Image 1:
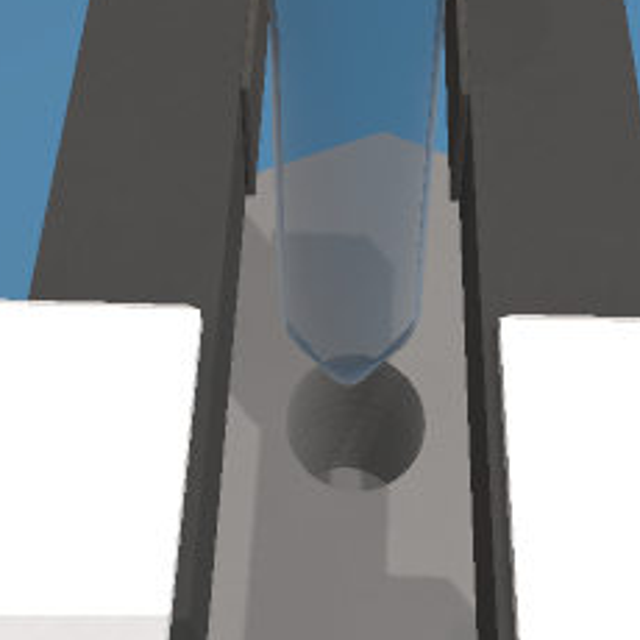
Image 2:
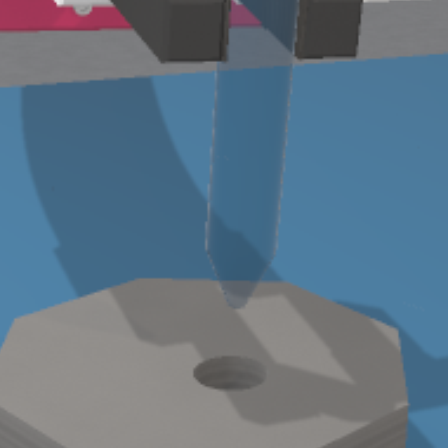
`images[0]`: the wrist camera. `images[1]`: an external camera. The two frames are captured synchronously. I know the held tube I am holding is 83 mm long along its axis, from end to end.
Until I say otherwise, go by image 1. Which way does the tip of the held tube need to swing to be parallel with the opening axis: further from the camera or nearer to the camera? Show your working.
If it were straight, the held tube would be seen about 25° from end-on
It's seen about 30° from end-on
Its tail end leans 30 - 25 = 5° further from the camera, so its tip points nearer to the camera
=> Further

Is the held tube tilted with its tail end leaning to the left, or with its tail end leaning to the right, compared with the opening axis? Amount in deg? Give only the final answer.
Left, 2°

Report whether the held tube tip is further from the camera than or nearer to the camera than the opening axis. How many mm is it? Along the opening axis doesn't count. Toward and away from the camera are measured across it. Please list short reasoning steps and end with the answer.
Image 1: tip at [348, 369], opening at [355, 420]
Image 2: tip at [236, 304], opening at [231, 372]
Let g be the gap along the axis, d the offset away from image 1's camera, and s the offset to the right in image 1
s ≈ -1.4 mm
In image 1 it looks 5.5 mm out along the axis: 0.39 g + 0.92 d + 0.01 s = 5.5
In image 2 it looks 15.7 mm out along the axis: 0.89 g - 0.44 d - 0.12 s = 15.7
Solving: g = 16.9 mm, d = -1.2 mm
=> Nearer, 1.2 mm
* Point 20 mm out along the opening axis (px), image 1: [362, 349]
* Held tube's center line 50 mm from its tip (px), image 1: [354, 91]
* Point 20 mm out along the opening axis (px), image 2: [232, 294]
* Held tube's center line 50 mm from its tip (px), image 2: [252, 99]
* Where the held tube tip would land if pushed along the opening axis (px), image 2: [235, 369]
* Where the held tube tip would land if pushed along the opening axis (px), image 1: [343, 429]

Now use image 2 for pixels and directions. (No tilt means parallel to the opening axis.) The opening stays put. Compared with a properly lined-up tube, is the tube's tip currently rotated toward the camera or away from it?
The tip is rotated 5° away from the camera.

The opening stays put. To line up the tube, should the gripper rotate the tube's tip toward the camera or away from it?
Rotate the tip 5° toward the camera.

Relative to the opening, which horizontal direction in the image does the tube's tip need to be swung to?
Right

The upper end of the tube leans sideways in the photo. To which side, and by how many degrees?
Right, 3°
